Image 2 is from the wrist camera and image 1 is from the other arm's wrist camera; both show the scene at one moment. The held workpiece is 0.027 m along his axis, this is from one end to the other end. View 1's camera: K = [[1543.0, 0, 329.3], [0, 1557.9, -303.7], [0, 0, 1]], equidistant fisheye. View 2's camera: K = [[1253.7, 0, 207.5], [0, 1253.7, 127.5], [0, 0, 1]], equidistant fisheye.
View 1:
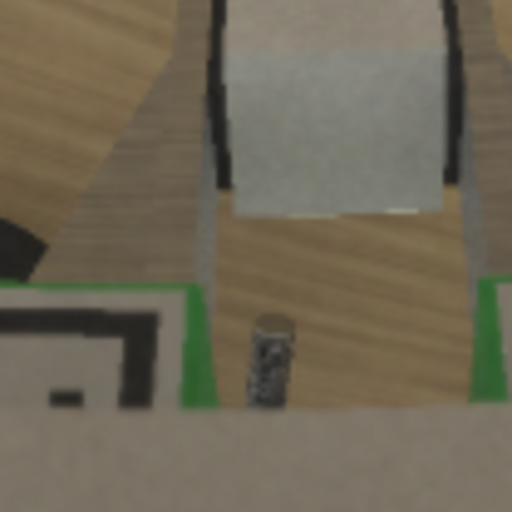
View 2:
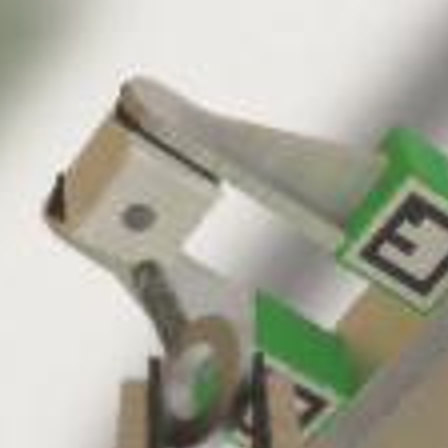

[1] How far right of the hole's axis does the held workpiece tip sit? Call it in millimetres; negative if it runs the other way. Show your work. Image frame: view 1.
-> Tip at (274, 323), hole at (343, 155)
Gap along the axis ≈ 24.0 mm
Pushed straight in, it lands at (262, 119)
Its miss has a component of 80.0 px left
Scale that way ≈ 12.31 px/mm
Offset = 80.0 / 12.31 = 6.5 mm
Answer: -6.5

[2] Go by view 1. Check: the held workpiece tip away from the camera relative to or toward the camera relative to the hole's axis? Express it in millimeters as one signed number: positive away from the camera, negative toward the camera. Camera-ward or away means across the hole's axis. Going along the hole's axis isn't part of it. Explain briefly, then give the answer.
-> View 1: tip at (274, 323), hole at (343, 155)
View 2: tip at (146, 272), hole at (138, 218)
Let g be the gap along the axis, d the offset away from view 1's camera, and s the offset to the right in view 1
s ≈ -6.5 mm
In view 1 it looks 15.5 mm out along the axis: 0.78 g - 0.63 d - 0.02 s = 15.5
In view 2 it looks 0.2 mm across the axis (right is positive): -0.76 d - 0.65 s = 0.2
Solving: g = 24.0 mm, d = 5.3 mm
Answer: 5.3
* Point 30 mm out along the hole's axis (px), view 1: (349, 405)
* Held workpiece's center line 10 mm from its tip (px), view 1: (265, 407)
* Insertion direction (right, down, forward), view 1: [-0.02, -0.93, -0.38]
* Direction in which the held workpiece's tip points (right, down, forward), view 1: [0.10, -0.97, -0.22]
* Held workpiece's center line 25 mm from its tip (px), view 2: (217, 413)
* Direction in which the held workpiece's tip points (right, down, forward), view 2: [-0.31, -0.45, 0.83]
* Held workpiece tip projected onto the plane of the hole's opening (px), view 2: (134, 163)
